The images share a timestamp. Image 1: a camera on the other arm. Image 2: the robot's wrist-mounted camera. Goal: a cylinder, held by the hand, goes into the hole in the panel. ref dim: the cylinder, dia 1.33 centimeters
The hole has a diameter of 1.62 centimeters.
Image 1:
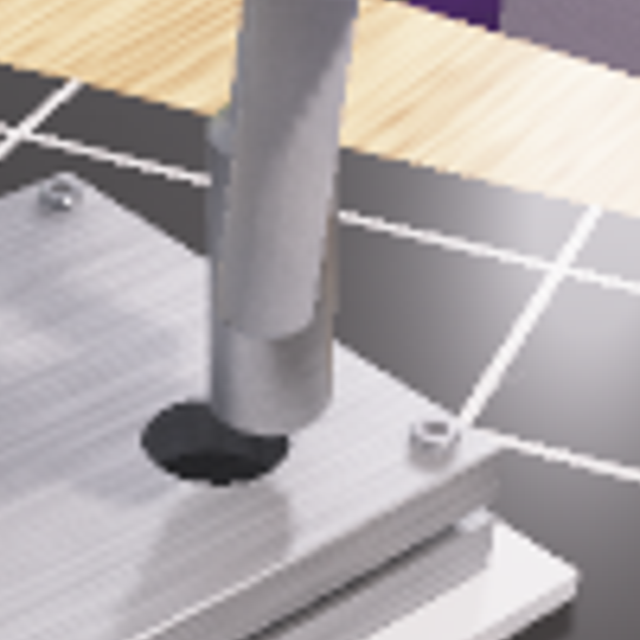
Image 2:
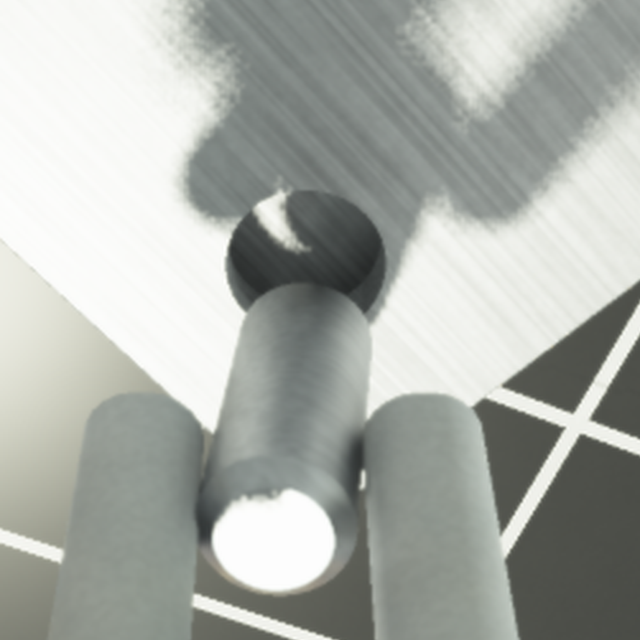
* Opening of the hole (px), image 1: (215,440)
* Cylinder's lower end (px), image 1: (269,408)
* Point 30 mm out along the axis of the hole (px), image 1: (226,205)
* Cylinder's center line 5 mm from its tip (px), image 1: (270,373)
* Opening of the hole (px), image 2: (305,266)
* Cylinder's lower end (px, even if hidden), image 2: (306,336)
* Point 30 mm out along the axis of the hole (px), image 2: (310,414)
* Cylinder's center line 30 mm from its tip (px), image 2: (281,487)
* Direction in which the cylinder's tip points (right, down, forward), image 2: [0.08, -0.50, 0.86]
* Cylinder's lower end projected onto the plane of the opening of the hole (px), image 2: (305,316)
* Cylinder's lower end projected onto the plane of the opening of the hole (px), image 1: (267,442)

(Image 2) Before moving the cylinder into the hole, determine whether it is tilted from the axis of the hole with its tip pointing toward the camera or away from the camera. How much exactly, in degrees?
Away, 2 degrees

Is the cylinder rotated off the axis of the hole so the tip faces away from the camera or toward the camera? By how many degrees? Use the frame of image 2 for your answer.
Away, 2 degrees

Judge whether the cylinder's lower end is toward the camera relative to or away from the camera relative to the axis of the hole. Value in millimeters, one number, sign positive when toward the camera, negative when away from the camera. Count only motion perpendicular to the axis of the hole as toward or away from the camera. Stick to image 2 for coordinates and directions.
-5.6

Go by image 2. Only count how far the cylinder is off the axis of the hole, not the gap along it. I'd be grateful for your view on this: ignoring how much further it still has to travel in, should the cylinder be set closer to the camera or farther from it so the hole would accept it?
closer

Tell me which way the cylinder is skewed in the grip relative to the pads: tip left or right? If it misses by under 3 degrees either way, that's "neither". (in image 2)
Right

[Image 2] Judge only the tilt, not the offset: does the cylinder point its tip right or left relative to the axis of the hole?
Right

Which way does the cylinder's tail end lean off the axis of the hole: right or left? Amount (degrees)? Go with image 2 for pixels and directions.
Left, 5 degrees

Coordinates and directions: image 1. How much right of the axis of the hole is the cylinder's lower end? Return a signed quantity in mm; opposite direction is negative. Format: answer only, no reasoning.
5.6

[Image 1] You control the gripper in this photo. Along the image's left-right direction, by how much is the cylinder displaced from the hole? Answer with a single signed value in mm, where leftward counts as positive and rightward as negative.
-5.6 mm
